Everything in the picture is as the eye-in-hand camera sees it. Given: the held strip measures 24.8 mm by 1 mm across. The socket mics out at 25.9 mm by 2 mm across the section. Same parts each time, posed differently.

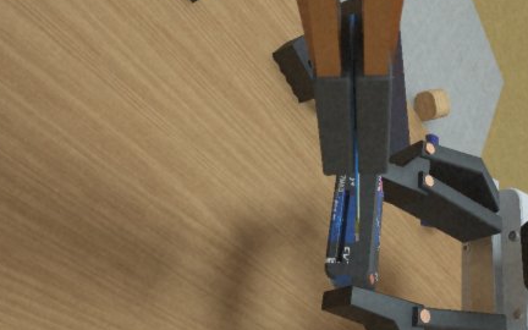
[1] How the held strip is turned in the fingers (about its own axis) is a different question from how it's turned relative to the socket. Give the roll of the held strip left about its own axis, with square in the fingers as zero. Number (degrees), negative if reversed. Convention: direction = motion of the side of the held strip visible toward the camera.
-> 1

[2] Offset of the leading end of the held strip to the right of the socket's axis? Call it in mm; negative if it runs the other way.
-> 6.2

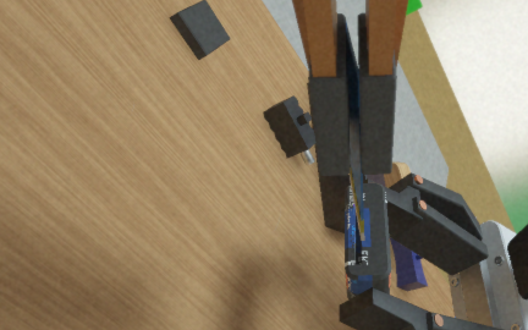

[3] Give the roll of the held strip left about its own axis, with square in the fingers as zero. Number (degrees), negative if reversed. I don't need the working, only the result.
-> -8

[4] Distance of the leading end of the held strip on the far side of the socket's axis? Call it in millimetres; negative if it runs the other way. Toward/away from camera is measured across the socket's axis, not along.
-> -8.1

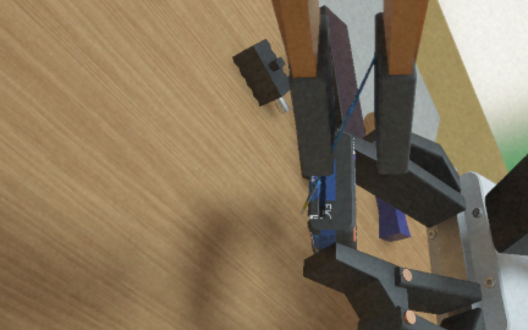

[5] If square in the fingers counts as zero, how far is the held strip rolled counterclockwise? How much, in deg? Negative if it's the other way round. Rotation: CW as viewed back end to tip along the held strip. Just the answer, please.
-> -21

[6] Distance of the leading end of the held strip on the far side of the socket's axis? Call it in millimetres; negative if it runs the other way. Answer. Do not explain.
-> -5.5

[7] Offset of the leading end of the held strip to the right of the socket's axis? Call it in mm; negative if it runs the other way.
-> -1.6

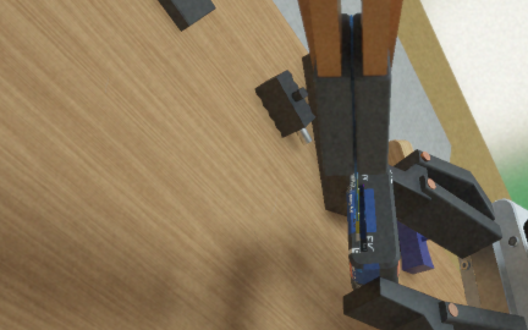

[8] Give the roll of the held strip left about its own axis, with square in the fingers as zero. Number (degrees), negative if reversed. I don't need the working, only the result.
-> 0

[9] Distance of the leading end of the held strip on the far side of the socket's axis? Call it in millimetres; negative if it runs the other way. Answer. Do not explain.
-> -2.1

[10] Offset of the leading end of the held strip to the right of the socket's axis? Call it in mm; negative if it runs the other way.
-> -1.3
